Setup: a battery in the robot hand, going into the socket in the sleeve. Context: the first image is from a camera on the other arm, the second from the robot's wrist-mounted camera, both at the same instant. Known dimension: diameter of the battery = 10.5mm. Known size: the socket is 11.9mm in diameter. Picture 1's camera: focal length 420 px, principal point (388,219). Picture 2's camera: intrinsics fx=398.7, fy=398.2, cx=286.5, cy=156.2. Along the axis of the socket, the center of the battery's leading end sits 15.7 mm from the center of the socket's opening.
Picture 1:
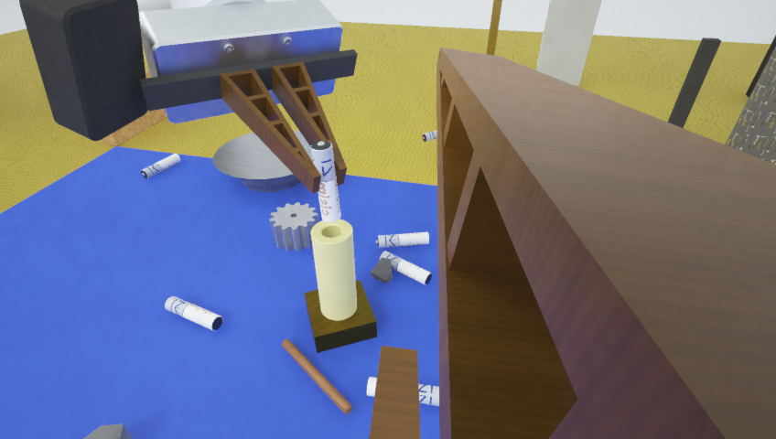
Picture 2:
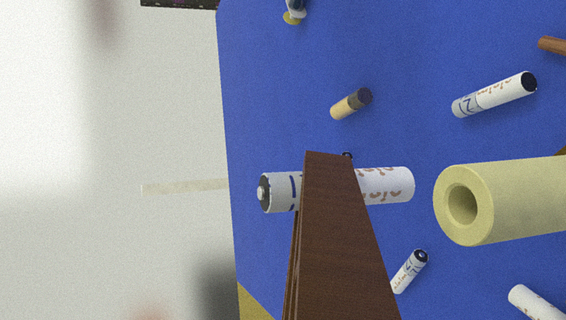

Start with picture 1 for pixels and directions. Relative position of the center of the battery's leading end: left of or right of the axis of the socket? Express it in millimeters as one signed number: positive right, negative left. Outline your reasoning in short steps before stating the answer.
Tip at (331,217), socket at (331,230)
Gap along the axis ≈ 15.7 mm
Pushed straight in, it lands at (333,239)
Its miss has a component of 1.0 px right
Scale that way ≈ 1.73 px/mm
Offset = 1.0 / 1.73 = 0.6 mm
So: 0.6
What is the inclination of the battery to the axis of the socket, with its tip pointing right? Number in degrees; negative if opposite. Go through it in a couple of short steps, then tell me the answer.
Tip at (331,217)
30 mm back along its center line: (324,170)
If it were straight, that would be at (327,169)
The difference has a component of 2.3 px left
At about 1.98 px/mm, that's 2.3 / 1.98 = 1.2 mm
Its back end leans asin(1.2 / 30) = 2° that way, so its tip points right
So: 2
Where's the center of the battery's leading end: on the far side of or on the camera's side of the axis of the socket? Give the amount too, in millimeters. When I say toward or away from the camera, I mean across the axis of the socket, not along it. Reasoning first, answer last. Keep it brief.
Picture 1: tip at (331,217), socket at (331,230)
Picture 2: tip at (404,184), socket at (459,205)
Let g be the gap along the axis, d the offset away from picture 1's camera, and s the offset to the right in picture 1
s ≈ 0.6 mm
In picture 1 it looks 7.3 mm out along the axis: 0.8 g + 0.6 d = 7.3
In picture 2 it looks -8.4 mm across the axis (down is positive): 0.96 d + 0.27 s = -8.4
Solving: g = 15.8 mm, d = -8.9 mm
So: Camera's side, 8.9 mm
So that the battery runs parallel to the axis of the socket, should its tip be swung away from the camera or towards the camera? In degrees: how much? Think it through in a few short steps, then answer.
Tip at (331,217)
30 mm back along its center line: (324,170)
If it were straight, that would be at (327,169)
The difference has a component of 0.6 px towards the camera
At about 0.95 px/mm, that's 0.6 / 0.95 = 0.6 mm
Its back end leans asin(0.6 / 30) = 1° that way, so its tip points away from the camera
So: Towards, 1°
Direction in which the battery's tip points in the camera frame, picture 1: [0.03, 0.79, 0.61]
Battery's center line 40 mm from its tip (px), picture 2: (278,192)
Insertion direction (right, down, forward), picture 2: [0.94, -0.06, 0.33]
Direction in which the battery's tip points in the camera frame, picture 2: [0.94, -0.03, 0.35]
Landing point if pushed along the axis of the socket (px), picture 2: (447,179)
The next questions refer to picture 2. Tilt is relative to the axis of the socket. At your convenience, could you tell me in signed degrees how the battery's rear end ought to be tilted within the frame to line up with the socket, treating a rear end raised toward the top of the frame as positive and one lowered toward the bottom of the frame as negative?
-2°
